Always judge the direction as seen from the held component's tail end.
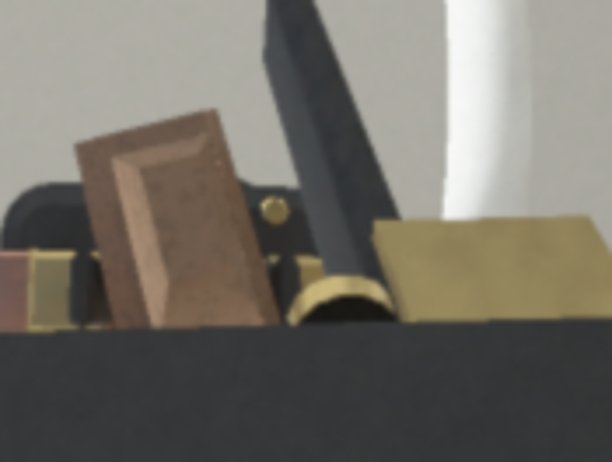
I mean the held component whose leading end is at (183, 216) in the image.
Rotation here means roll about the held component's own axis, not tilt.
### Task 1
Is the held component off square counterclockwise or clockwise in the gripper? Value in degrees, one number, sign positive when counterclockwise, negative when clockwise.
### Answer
-15
